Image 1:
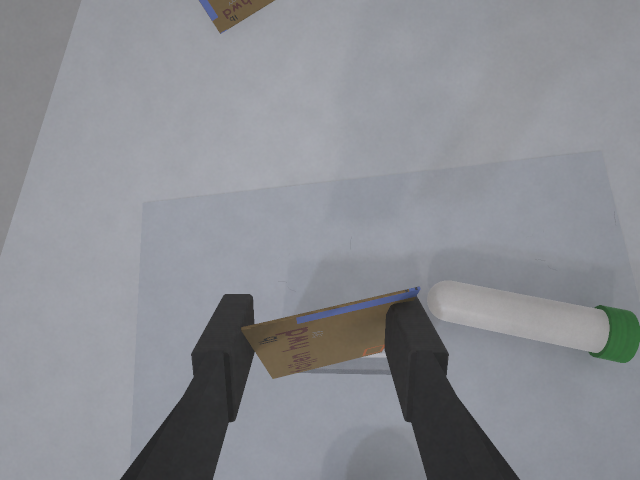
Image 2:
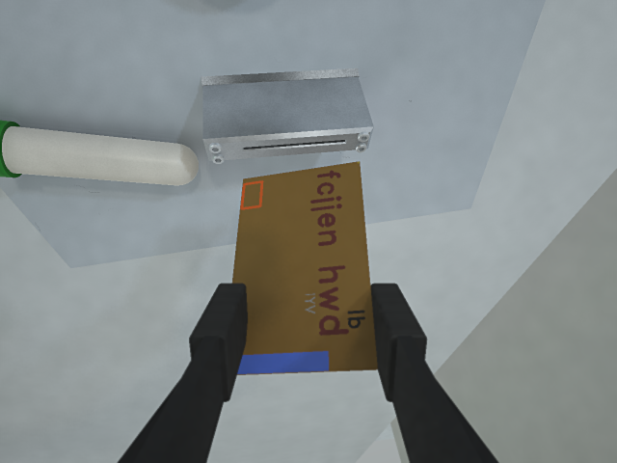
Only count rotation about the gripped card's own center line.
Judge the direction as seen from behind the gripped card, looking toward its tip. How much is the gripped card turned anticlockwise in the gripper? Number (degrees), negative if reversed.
+13
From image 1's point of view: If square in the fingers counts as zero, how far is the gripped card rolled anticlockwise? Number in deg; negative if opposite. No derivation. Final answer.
+13
